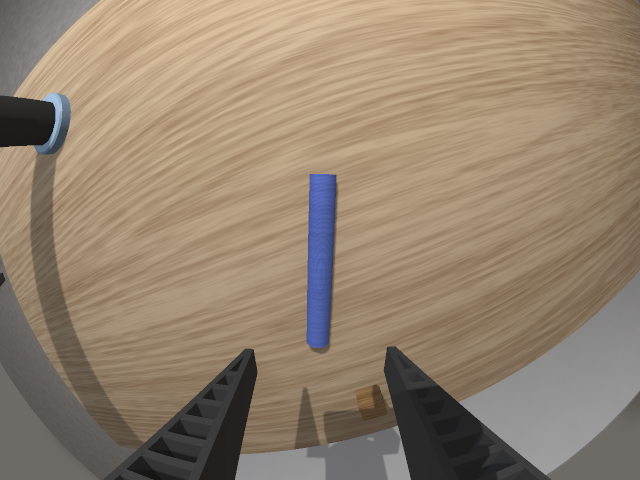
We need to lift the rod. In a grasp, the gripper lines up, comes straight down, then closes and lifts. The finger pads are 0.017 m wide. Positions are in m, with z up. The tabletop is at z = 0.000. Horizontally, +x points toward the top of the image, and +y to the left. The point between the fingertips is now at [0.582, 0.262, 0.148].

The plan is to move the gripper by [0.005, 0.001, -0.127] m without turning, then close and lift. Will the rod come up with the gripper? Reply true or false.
false

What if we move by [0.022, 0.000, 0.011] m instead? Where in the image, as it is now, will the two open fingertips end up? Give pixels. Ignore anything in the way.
[245, 340] and [396, 338]

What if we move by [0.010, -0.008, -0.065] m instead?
[282, 293] and [377, 291]

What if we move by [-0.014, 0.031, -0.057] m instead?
[233, 325] and [324, 327]

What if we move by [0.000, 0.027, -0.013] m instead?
[215, 343] and [333, 347]

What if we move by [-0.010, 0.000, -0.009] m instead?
[260, 364] and [379, 362]

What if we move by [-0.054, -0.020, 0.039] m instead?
[293, 473] and [418, 463]

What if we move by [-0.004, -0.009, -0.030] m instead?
[280, 337] and [388, 334]

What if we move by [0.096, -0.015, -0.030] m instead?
[282, 171] and [411, 172]
